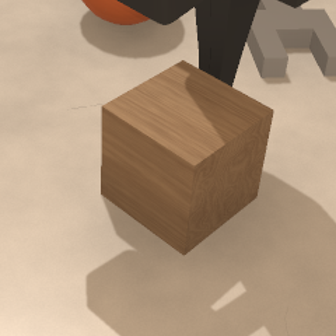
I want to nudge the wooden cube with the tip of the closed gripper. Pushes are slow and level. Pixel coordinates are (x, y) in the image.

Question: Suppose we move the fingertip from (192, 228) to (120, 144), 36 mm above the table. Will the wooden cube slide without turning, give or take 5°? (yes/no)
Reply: no
